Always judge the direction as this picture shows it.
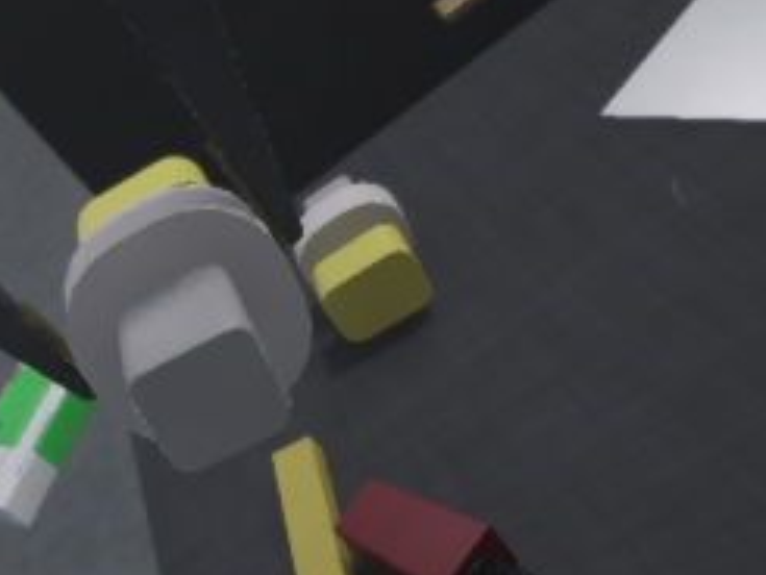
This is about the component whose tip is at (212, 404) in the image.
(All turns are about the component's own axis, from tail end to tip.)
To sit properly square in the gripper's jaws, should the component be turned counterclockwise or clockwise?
counterclockwise

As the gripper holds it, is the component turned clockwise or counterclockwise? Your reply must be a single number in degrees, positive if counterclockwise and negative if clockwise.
-11

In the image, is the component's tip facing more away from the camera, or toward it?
toward
